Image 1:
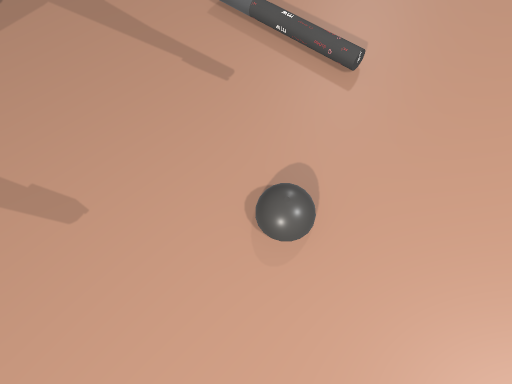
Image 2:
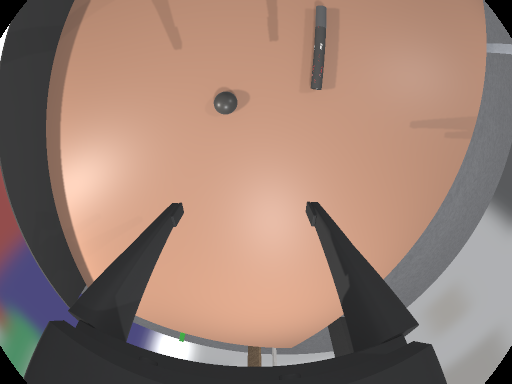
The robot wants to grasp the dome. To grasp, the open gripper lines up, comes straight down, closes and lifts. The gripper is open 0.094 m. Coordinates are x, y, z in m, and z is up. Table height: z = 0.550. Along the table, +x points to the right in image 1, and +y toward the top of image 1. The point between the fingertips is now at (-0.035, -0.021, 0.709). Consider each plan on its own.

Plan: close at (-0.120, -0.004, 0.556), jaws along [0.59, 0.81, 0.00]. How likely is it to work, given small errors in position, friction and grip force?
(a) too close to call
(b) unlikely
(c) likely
a

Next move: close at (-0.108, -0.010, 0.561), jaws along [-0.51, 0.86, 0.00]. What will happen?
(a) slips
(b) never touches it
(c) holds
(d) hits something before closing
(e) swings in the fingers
a

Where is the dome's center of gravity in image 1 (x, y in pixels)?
(285, 208)
